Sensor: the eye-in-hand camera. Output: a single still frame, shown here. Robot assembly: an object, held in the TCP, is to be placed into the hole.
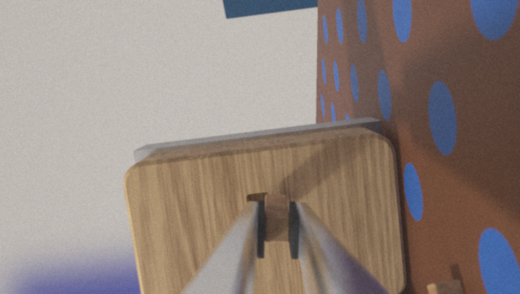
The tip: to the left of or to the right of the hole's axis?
Right
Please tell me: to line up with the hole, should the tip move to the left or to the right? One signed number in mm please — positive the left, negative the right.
6.2
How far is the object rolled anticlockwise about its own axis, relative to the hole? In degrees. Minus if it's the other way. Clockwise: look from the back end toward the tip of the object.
-8
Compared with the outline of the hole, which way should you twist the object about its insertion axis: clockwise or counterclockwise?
Twist it counterclockwise.
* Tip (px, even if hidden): [275, 203]
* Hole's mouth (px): [259, 204]
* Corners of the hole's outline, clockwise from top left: [246, 194], [269, 191], [272, 214], [249, 216]
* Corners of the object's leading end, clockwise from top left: [266, 194], [284, 195], [284, 212], [266, 212]
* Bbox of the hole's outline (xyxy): [246, 191, 272, 216]
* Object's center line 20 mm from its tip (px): [276, 218]
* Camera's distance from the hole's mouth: 18.4 cm
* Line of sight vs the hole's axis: 14°
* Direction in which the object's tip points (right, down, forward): [0.02, -0.13, 0.99]
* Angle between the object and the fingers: 0°
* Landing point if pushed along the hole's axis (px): [275, 202]
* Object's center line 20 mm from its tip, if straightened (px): [276, 218]
